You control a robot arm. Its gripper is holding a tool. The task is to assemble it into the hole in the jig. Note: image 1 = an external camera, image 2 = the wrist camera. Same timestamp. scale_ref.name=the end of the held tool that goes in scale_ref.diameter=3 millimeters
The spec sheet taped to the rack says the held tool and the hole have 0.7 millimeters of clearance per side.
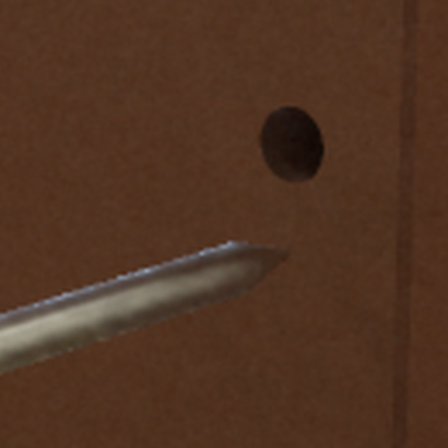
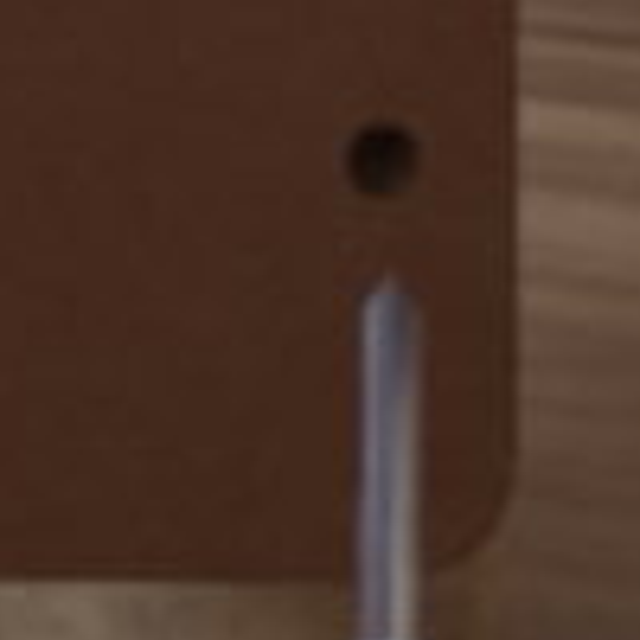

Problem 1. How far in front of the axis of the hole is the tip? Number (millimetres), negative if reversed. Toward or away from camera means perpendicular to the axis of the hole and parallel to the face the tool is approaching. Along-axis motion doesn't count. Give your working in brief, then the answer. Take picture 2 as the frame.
Picture 2: tip at [392, 273], hole at [382, 161]
Picture 1: tip at [286, 252], hole at [291, 144]
Let g be the gap along the axis, d the offset away from picture 2's camera, and s the offset to the right in picture 2
s ≈ 0.6 mm
In picture 2 it looks 5.9 mm out along the axis: 0.46 g + 0.89 d = 5.9
In picture 1 it looks 5.9 mm across the axis (down is positive): 0.93 d + 0.36 s = 5.9
Solving: g = 1.0 mm, d = 6.1 mm
Answer: -6.1
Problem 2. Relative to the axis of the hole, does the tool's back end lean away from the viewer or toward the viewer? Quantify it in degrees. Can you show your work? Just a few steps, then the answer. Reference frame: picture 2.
If it were straight, the tool would be seen about 29° from end-on
It's seen about 29° from end-on
Its back end leans 29 - 29 = 0°
Answer: 0°
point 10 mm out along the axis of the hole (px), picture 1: [182, 177]
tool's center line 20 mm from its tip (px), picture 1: [60, 325]
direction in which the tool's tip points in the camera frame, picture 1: [0.71, -0.26, 0.66]
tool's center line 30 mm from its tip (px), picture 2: [391, 603]
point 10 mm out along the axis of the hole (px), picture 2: [382, 253]
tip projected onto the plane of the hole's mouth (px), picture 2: [392, 263]
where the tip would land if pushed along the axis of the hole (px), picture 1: [298, 249]
